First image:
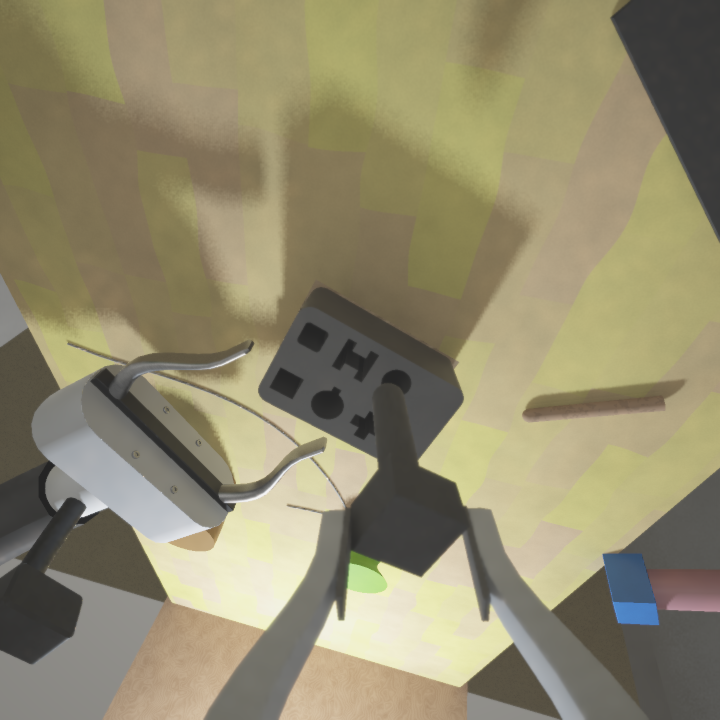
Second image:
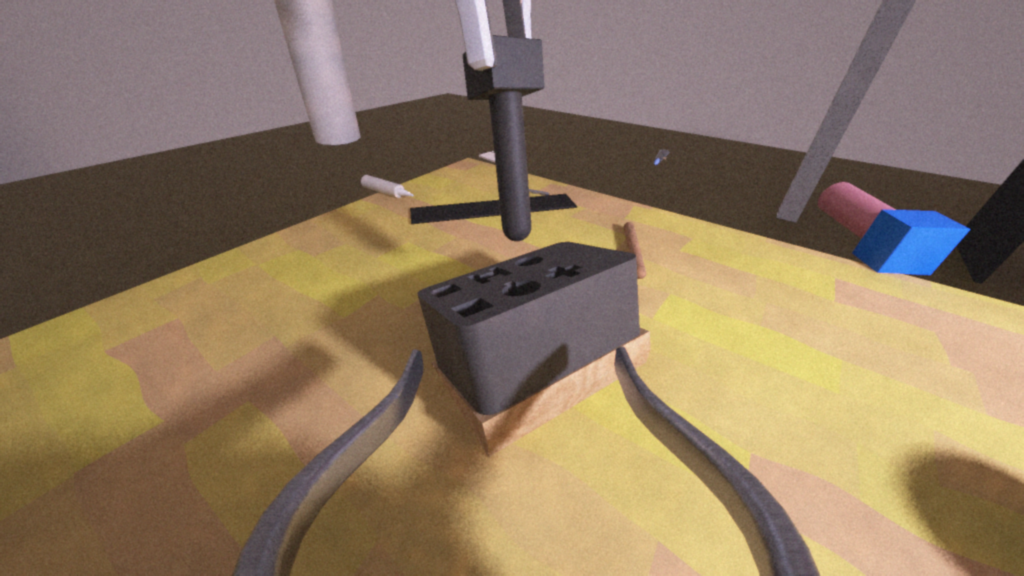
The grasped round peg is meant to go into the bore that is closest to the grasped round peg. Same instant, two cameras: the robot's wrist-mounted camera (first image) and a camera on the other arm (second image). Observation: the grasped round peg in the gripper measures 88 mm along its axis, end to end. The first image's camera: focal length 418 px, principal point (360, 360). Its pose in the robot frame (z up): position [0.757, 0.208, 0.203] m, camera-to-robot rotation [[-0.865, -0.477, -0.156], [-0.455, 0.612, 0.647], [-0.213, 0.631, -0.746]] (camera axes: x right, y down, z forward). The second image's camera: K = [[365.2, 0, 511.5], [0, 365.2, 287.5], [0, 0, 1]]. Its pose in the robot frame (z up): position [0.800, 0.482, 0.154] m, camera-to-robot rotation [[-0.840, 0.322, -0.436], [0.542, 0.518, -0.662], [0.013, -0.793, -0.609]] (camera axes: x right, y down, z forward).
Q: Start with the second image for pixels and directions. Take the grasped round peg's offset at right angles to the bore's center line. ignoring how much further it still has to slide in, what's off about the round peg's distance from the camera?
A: it's too close
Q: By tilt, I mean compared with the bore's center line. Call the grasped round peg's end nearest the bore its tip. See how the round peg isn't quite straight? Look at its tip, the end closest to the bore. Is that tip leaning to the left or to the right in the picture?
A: Left
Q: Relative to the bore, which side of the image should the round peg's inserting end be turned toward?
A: Right
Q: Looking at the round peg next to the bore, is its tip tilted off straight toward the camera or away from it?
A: Its tip is tilted off toward the camera.
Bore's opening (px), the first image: (396, 383)
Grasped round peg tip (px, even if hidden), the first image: (387, 391)
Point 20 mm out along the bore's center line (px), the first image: (397, 402)
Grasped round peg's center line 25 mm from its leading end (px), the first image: (391, 420)
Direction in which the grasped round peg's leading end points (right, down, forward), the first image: [-0.02, -0.44, 0.90]
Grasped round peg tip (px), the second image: (518, 241)
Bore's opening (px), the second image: (529, 261)
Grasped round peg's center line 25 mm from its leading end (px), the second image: (513, 191)
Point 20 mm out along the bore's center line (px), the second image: (523, 225)
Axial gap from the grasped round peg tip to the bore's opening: 12.9 mm
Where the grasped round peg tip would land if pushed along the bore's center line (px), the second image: (521, 264)
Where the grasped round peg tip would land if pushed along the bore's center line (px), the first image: (386, 380)
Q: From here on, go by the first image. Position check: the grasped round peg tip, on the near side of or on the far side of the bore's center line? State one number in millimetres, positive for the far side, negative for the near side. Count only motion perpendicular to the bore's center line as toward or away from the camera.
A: -2.2
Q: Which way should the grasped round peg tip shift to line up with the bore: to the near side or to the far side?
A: Far side
